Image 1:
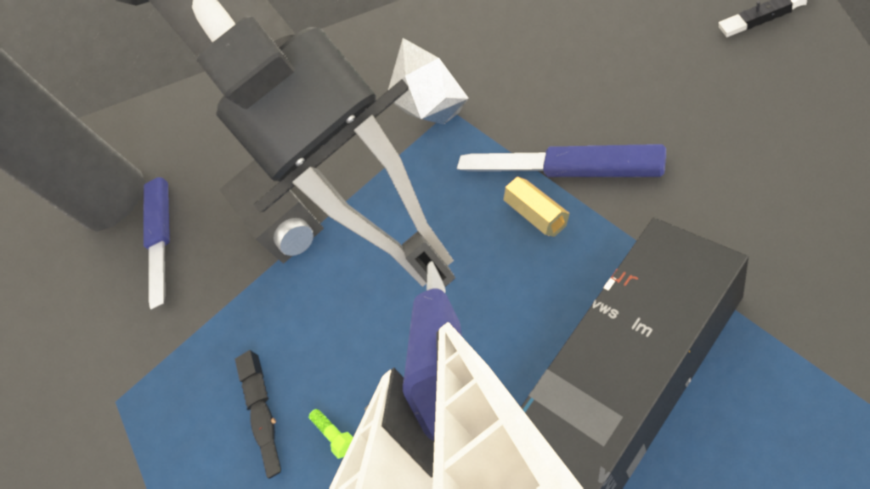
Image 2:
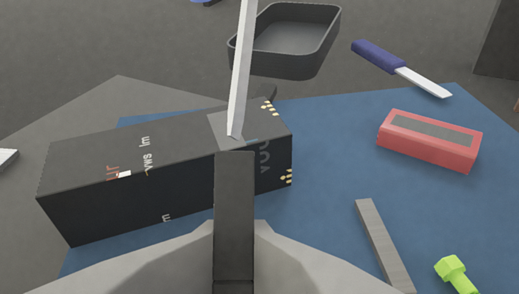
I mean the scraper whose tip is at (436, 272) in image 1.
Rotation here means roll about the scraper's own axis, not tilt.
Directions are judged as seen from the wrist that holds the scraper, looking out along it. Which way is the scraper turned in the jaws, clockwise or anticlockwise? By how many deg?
Clockwise, 15 degrees

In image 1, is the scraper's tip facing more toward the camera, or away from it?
Away

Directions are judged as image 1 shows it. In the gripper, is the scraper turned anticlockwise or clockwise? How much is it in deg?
Clockwise, 15 degrees

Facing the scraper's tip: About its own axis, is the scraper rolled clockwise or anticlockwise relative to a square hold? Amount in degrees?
Anticlockwise, 15 degrees
